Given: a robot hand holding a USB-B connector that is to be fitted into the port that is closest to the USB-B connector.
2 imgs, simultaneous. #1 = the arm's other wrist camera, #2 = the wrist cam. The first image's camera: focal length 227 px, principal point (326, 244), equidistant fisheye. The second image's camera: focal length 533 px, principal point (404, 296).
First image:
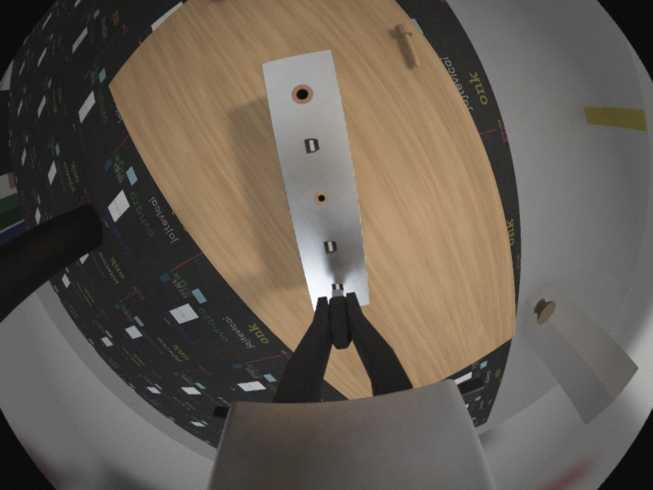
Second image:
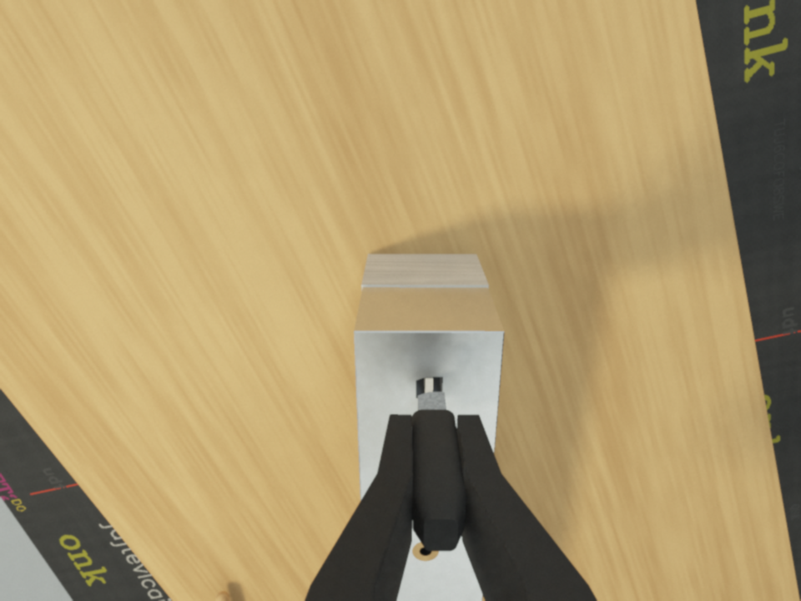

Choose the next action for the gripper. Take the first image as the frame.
It's lined up and straight, so slide it straight in.
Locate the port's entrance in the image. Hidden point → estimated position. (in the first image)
(337, 288)
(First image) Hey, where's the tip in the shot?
(338, 294)
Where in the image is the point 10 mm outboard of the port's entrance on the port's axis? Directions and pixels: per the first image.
(338, 296)
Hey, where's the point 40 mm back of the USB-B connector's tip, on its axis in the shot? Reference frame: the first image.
(340, 336)
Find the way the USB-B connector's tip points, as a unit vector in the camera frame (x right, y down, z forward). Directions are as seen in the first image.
[0.00, -0.37, 0.93]
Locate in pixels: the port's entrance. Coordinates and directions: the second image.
(429, 389)
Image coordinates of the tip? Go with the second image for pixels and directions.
(430, 403)
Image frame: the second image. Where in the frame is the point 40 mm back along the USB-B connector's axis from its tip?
(439, 514)
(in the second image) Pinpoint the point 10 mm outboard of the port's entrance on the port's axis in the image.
(430, 409)
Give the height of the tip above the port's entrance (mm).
7.1 mm
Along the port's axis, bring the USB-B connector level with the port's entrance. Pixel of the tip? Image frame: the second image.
(429, 389)
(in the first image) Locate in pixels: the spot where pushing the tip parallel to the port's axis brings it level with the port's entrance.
(337, 288)
